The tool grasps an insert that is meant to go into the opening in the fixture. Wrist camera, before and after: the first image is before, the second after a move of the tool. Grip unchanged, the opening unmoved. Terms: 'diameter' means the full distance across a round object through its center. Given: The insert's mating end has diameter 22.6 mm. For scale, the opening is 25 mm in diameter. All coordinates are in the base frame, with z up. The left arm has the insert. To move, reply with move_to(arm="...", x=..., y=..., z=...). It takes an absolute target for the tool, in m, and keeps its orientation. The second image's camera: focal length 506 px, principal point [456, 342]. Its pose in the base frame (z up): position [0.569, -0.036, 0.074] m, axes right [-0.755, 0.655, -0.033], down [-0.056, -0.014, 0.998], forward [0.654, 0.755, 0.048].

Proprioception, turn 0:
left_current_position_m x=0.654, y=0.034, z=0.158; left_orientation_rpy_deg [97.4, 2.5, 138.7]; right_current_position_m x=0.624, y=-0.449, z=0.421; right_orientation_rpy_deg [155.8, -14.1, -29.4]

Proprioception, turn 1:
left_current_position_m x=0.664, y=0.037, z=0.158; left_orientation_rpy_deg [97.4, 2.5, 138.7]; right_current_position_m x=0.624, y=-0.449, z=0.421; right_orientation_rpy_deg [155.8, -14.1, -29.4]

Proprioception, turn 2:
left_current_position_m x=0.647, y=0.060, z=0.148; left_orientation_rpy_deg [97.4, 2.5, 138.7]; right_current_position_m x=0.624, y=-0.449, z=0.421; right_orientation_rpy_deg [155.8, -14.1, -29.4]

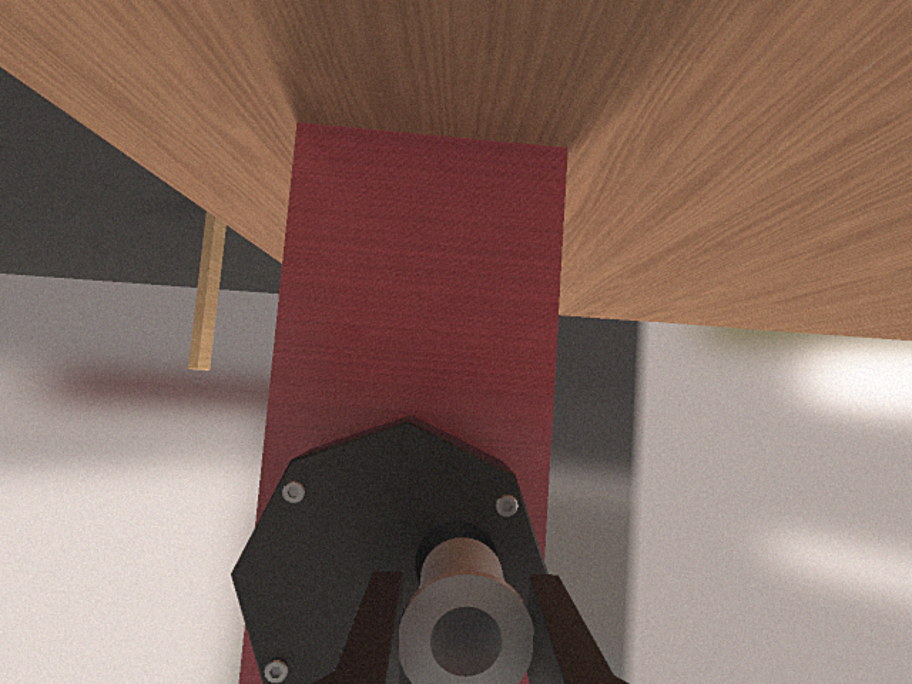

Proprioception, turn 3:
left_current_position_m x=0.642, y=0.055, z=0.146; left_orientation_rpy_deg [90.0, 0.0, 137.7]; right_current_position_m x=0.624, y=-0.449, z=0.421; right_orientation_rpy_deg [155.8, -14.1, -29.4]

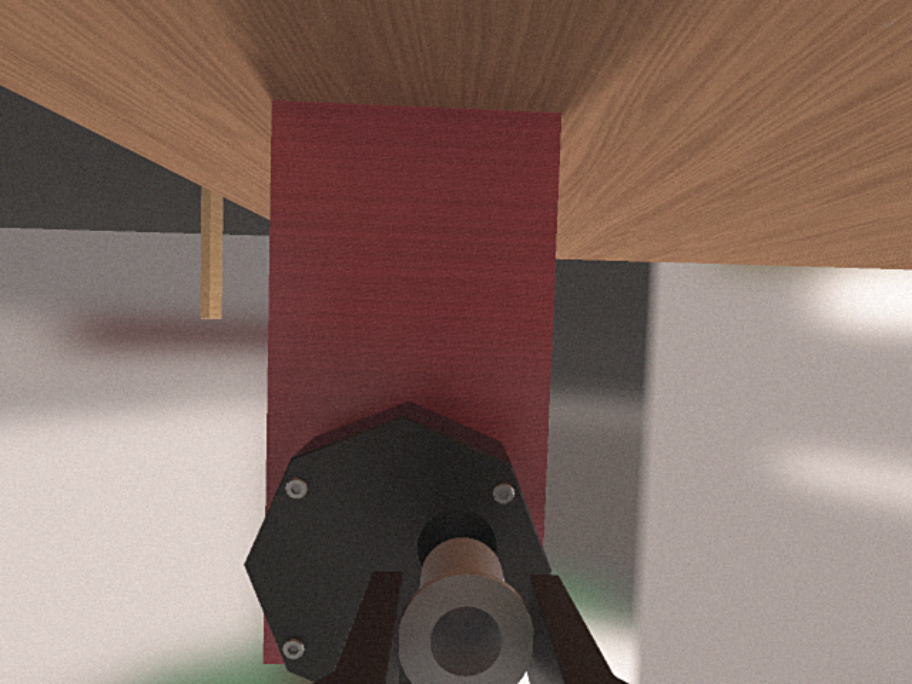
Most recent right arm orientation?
[155.8, -14.1, -29.4]
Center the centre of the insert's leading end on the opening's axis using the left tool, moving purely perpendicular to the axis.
move_to(arm="left", x=0.643, y=0.054, z=0.146)
